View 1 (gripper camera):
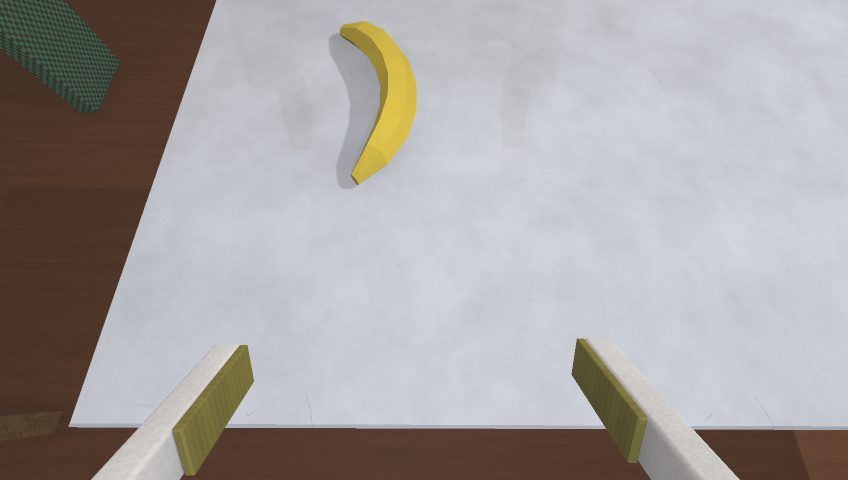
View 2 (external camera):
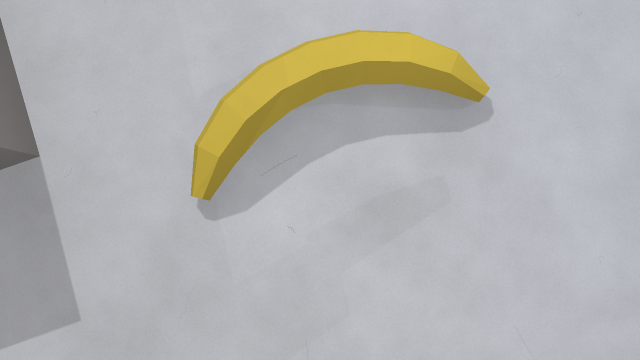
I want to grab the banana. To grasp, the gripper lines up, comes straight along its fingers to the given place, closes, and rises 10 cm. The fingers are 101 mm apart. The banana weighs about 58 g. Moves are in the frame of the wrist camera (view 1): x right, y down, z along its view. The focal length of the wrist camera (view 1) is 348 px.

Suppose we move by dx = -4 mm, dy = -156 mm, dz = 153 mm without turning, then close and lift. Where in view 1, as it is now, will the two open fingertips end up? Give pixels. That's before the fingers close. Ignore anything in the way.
(347, 82) and (481, 82)

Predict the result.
It's held firmly, and lifts cleanly.
